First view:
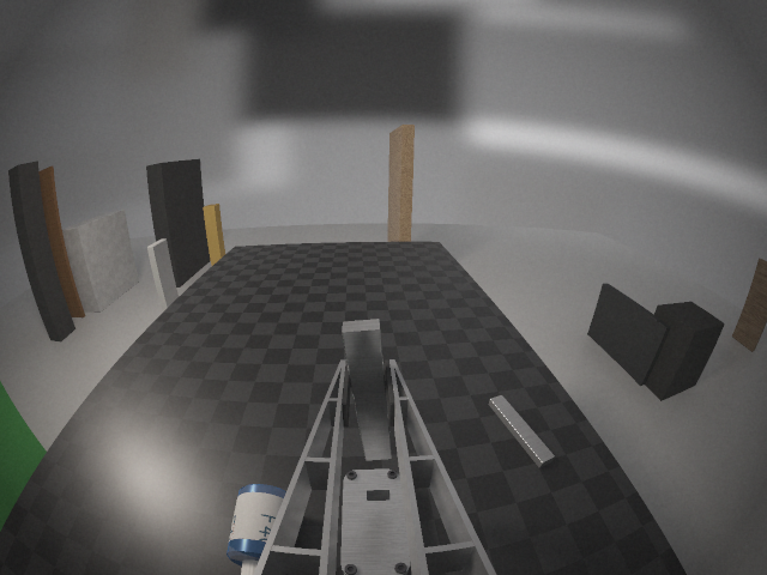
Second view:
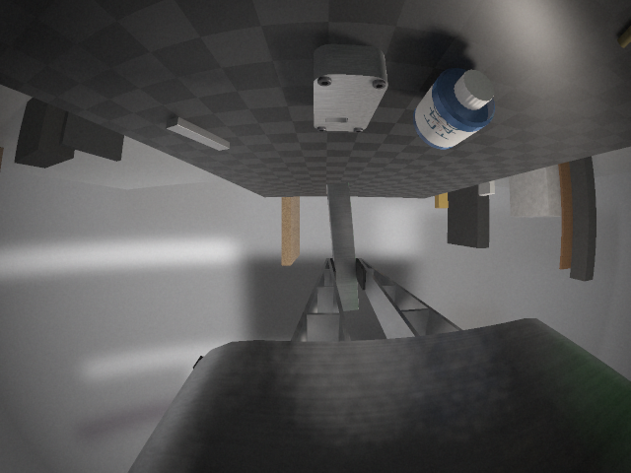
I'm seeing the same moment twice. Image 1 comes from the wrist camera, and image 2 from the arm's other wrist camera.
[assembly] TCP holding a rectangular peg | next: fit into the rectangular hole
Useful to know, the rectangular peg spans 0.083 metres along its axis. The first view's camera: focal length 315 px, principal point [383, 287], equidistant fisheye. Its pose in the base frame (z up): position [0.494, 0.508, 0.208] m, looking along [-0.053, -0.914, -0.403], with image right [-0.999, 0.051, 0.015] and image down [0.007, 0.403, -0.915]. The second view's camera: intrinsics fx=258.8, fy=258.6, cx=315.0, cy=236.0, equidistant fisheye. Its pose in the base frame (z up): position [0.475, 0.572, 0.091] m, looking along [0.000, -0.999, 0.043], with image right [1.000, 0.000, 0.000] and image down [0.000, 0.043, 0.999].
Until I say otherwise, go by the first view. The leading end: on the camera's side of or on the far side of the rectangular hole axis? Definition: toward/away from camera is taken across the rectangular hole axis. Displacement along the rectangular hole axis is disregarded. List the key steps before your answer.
The first view: leading end at [378, 454], rectangular hole at [378, 495]
The second view: leading end at [337, 184], rectangular hole at [336, 120]
Let g be the gap along the axis, d the offset away from the first view's camera, and s the offset to the right in the first view
s ≈ 0.0 mm
In the first view it looks 23.2 mm out along the axis: 0.48 g + 0.88 d = 23.2
In the second view it looks 41.9 mm out along the axis: 0.92 g + 0.39 d - 0.05 s = 41.9
Solving: g = 44.7 mm, d = 2.0 mm
So: far side

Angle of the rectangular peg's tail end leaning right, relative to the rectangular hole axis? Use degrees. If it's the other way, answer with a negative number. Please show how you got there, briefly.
Leading end at [378, 454]
50 mm back along its center line: [369, 389]
If it were straight, that would be at [379, 387]
The difference has a component of 9.9 px left
At about 2.29 px/mm, that's 9.9 / 2.29 = 4.3 mm
Its tail end leans asin(4.3 / 50) = 5° that way, so its leading end points right
So: -5

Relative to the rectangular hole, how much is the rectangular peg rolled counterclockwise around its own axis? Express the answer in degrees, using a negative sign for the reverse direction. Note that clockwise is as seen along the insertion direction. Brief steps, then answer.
Across its leading end, its midline runs from [365, 455] to [391, 453]
Matched to the rectangular hole, that would run from [365, 455] to [391, 453]
So it's rolled about 0°
So: 0

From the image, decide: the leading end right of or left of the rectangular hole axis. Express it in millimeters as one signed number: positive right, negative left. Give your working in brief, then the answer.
Leading end at [378, 454], rectangular hole at [378, 495]
Gap along the axis ≈ 44.7 mm
Pushed straight in, it lands at [378, 492]
Its miss has a component of 0.1 px left
Scale that way ≈ 1.58 px/mm
Offset = 0.1 / 1.58 = 0.1 mm
So: -0.1

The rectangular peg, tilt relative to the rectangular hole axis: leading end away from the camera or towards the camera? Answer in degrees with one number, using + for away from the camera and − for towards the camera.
1

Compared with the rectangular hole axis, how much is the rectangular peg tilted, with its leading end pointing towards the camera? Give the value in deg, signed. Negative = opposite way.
-1
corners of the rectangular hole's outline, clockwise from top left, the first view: [366, 490], [389, 489], [390, 500], [366, 500]
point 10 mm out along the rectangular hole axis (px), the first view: [378, 488]
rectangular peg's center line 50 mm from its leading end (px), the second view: [344, 261]
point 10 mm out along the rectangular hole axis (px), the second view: [337, 133]
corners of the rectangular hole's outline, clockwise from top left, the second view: [326, 117], [348, 118], [346, 122], [325, 122]
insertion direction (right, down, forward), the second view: [0.00, -1.00, -0.04]
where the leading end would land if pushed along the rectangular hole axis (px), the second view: [336, 121]
